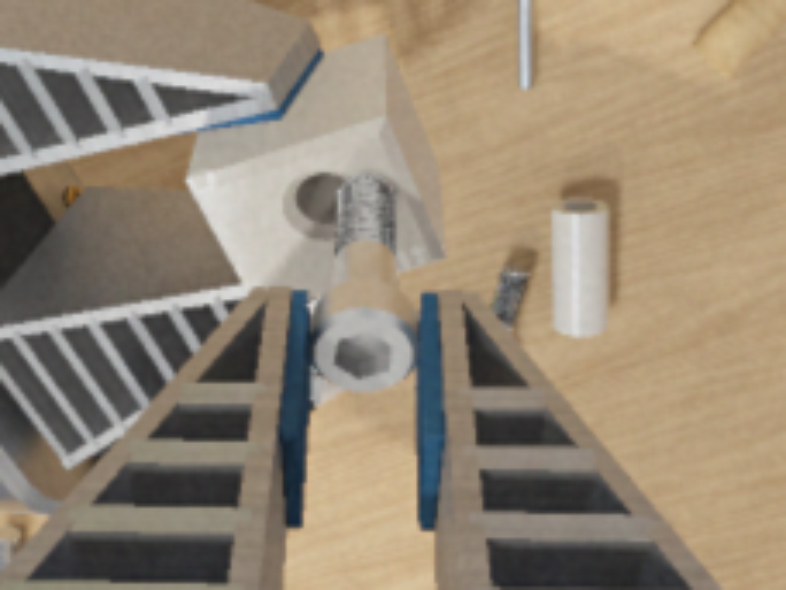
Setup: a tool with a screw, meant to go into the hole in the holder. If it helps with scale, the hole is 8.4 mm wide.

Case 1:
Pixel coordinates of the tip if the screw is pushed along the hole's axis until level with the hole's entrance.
(366, 192)
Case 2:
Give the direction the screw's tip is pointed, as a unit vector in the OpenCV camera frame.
[0.01, -0.55, 0.83]
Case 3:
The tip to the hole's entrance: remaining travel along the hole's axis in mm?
1.0 mm
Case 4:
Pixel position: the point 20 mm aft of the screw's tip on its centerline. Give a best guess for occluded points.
(364, 290)
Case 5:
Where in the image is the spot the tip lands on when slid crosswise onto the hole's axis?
(325, 209)
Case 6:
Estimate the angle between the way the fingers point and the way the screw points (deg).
8
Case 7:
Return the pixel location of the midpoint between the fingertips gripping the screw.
(363, 339)
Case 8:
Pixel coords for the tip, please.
(366, 196)
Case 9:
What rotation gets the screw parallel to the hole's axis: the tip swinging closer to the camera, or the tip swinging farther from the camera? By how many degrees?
0 deg
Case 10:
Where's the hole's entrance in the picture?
(325, 205)
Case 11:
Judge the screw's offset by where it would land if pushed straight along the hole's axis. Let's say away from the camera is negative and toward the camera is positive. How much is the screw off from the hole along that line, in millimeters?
+2.3 mm
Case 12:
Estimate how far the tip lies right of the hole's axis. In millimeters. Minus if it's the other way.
5.5
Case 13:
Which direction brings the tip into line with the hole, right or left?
left
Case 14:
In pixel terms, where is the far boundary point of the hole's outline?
(324, 230)
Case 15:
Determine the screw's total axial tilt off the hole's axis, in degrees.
0
